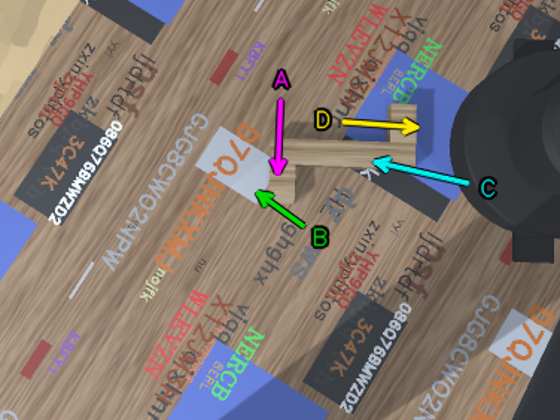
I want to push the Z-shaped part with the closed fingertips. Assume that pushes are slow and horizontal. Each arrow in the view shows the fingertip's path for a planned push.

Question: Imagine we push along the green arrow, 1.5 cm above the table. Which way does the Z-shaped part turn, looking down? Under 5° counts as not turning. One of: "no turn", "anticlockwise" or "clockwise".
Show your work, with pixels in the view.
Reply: The push goes from [302, 225] to [258, 193].
In the view, it goes mostly left.
The center of mass is at [342, 154].
The push's line passes below the center of mass.
Pushing left, below the center of mass, turns it clockwise.
Answer: clockwise
